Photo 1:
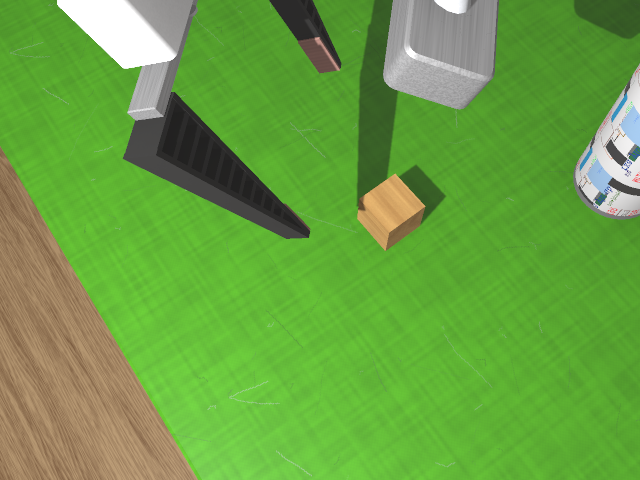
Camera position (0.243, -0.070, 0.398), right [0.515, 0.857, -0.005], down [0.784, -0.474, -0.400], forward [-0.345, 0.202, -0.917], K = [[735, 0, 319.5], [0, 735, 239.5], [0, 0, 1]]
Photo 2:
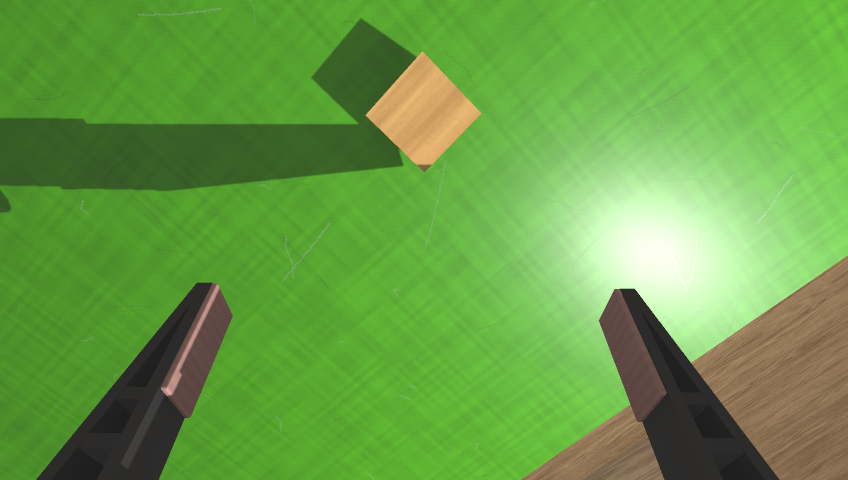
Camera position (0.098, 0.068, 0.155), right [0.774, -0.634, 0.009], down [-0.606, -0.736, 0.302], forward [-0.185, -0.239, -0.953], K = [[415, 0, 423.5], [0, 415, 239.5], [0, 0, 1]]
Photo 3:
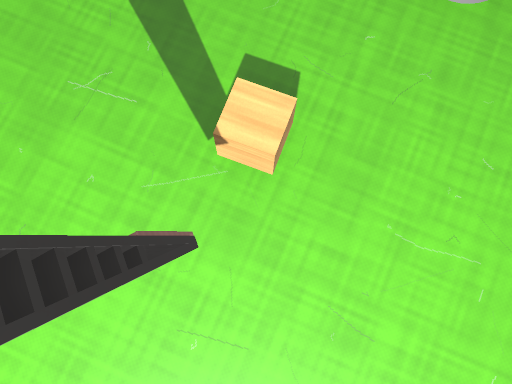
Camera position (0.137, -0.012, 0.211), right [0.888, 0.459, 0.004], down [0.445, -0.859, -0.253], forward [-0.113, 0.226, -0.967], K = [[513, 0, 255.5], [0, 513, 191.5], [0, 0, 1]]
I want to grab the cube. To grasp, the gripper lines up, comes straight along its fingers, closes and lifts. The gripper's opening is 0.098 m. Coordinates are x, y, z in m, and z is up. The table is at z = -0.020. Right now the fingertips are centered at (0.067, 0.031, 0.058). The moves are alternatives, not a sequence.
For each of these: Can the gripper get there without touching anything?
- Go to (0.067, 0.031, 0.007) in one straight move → Yes
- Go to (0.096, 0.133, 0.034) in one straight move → Yes
